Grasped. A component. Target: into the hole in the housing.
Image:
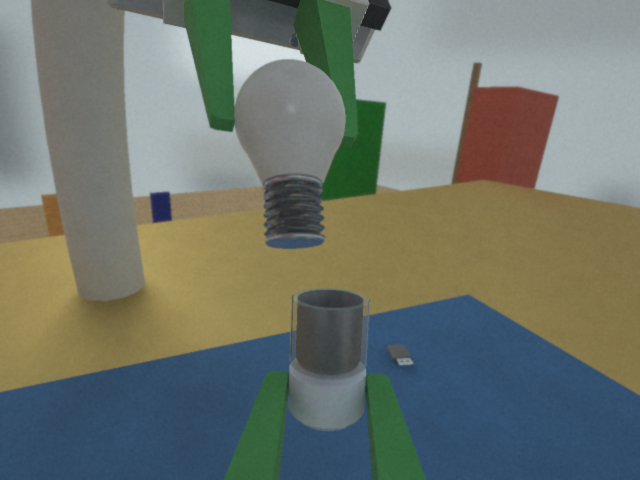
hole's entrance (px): [330, 298]
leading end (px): [295, 243]
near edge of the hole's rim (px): [332, 307]
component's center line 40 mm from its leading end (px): [288, 84]
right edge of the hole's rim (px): [363, 299]
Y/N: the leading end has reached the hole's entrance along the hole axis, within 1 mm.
no
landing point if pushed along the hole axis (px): [293, 297]
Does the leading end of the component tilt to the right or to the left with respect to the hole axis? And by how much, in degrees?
right, 5°
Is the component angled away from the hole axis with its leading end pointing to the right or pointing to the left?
right
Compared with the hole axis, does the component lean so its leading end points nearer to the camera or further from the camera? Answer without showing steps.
nearer
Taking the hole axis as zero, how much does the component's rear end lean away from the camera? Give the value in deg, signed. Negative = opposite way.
18
